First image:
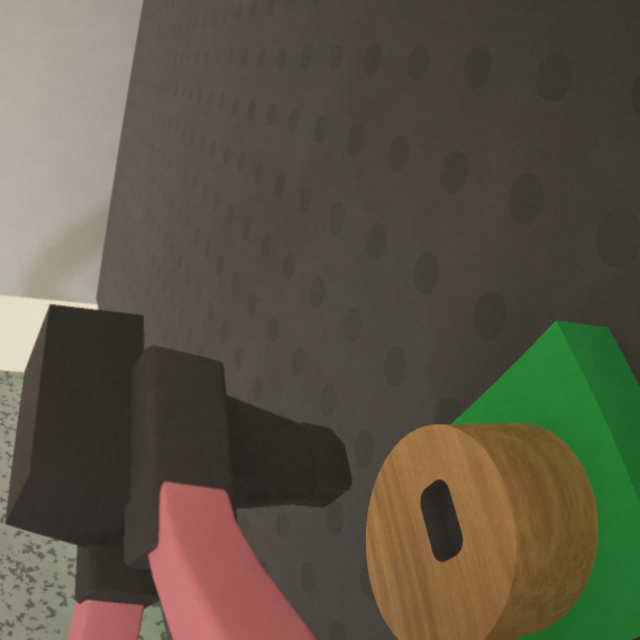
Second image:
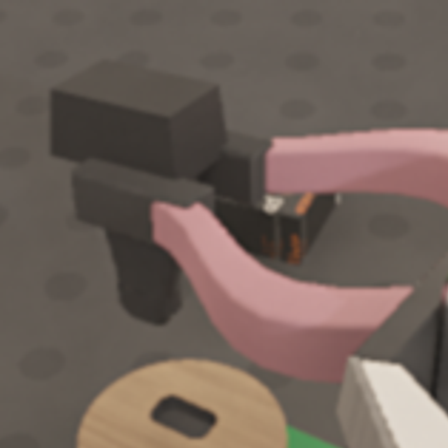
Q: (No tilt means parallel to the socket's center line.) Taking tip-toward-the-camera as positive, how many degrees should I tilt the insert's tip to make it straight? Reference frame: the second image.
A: -9 degrees

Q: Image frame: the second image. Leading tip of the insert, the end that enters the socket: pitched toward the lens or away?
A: Toward the lens

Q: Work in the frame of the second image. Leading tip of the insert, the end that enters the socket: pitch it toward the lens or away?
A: Away

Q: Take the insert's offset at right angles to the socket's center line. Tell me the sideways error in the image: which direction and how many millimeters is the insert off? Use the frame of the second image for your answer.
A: Left, 4.4 mm

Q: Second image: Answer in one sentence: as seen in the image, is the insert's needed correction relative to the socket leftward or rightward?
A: Its needed correction is rightward.

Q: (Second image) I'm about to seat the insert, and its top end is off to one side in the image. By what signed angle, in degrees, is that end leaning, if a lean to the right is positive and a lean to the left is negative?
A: 3°

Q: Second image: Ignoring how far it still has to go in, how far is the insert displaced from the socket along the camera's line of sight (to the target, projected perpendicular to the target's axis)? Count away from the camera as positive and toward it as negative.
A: +10.3 mm
